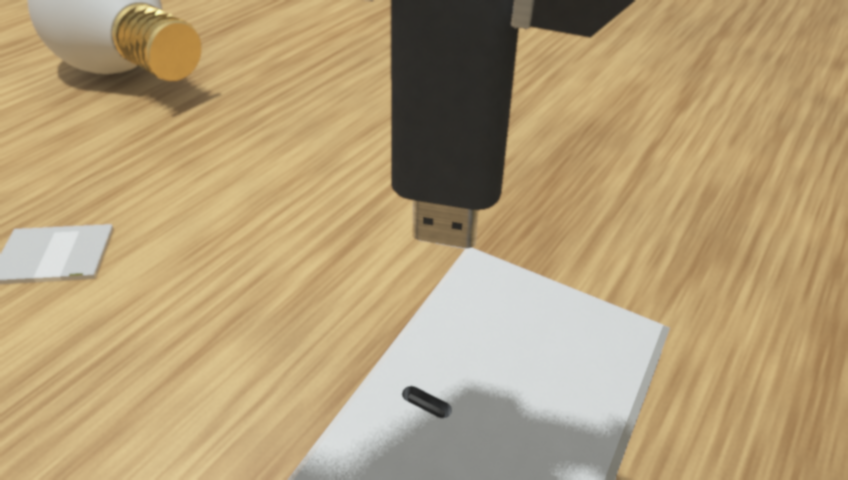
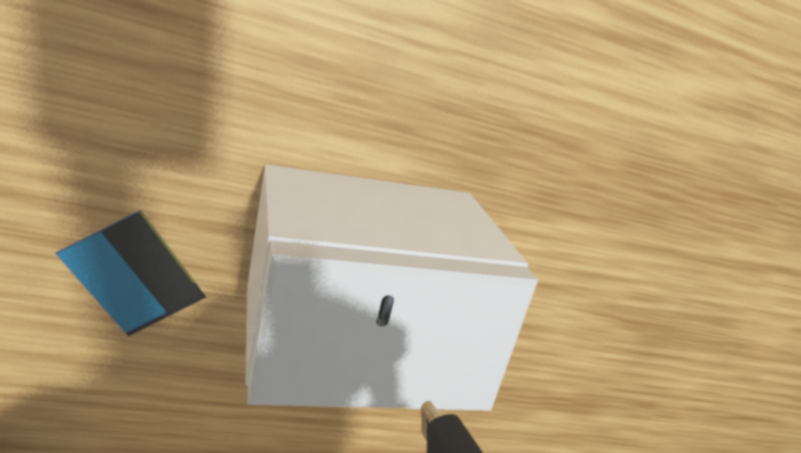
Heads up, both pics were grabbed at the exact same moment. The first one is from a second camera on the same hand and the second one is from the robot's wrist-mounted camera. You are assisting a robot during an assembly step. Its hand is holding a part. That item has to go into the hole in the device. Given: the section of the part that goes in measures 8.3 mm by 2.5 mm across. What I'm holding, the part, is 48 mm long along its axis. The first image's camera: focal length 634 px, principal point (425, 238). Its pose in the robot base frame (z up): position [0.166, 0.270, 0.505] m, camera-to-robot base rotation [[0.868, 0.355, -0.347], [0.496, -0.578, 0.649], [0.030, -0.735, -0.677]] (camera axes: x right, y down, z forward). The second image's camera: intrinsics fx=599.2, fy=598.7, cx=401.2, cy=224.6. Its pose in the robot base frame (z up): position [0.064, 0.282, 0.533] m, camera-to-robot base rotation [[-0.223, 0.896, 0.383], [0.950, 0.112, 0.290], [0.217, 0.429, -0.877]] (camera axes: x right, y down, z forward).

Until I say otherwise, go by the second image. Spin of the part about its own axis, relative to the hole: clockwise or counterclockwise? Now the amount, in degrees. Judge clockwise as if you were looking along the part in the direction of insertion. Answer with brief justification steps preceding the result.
Across its leading end, its midline runs from (420, 419) to (432, 415)
Matched to the hole, that would run from (420, 417) to (432, 416)
So it's rolled about 14° counterclockwise
Answer: 14 deg counterclockwise

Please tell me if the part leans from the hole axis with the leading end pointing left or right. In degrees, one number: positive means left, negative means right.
9

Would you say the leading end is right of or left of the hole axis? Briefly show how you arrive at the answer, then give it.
Leading end at (426, 417), hole at (385, 310)
Gap along the axis ≈ 35.4 mm
Pushed straight in, it lands at (389, 313)
Its miss has a component of 3.2 px right
Scale that way ≈ 4.16 px/mm
Offset = 3.2 / 4.16 = 0.8 mm
Answer: Right
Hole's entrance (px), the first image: (426, 401)
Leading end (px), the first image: (443, 240)
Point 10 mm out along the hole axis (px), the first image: (428, 365)
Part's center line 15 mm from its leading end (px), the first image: (449, 131)
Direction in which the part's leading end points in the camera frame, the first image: [-0.03, 0.83, 0.55]
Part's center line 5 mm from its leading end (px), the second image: (437, 434)
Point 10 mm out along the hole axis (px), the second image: (393, 335)
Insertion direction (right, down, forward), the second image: [-0.22, -0.43, 0.88]
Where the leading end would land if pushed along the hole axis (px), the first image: (433, 397)
